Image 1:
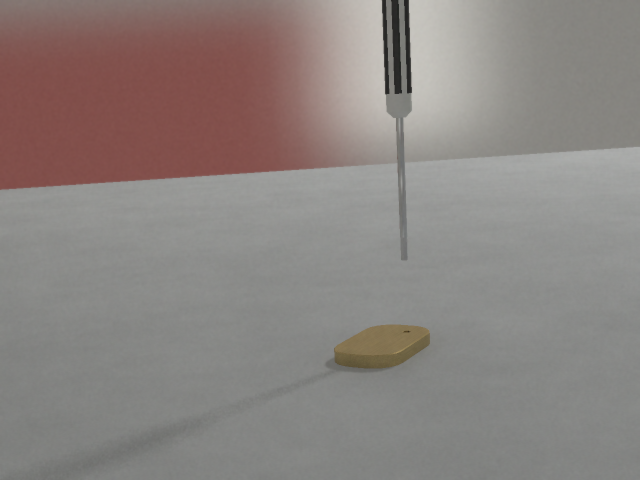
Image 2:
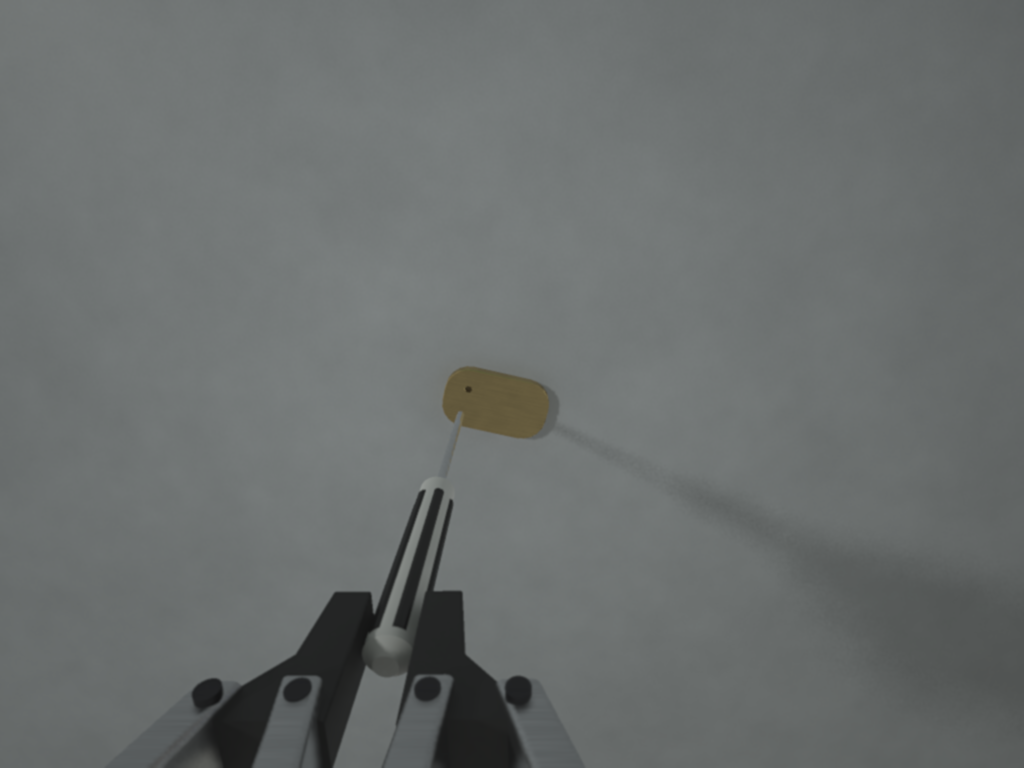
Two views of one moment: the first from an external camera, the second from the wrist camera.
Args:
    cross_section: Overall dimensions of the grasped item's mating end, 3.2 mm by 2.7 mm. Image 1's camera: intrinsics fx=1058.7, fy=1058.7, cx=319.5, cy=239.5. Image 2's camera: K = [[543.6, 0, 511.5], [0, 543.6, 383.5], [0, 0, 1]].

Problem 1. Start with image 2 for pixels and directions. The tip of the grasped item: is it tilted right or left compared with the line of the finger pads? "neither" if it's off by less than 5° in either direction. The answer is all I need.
neither

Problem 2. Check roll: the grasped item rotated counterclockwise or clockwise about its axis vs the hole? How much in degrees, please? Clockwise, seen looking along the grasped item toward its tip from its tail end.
Can't tell exactly from this view: somewhere between 4° clockwise and 32° counterclockwise. I'd look again from closer, or from another side.

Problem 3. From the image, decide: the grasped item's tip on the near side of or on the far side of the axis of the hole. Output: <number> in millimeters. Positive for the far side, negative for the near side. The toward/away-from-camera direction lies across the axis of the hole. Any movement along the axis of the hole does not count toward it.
-0.2

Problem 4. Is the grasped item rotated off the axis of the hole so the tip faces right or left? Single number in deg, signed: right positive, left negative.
1
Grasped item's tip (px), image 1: (404, 260)
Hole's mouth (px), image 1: (406, 331)
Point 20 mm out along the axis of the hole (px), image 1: (404, 286)
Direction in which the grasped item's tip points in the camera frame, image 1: [0.05, 0.99, 0.14]
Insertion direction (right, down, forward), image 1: [0.05, 0.99, 0.16]
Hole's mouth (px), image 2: (468, 389)
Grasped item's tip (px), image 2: (460, 414)
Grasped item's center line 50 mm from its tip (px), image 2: (443, 470)
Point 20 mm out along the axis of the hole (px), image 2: (464, 405)
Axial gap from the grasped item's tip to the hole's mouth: 31.4 mm
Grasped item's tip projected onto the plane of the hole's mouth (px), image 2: (466, 388)
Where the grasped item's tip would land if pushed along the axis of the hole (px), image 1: (407, 331)

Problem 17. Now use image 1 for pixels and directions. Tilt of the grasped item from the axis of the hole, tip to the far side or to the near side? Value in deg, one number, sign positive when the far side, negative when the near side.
-1
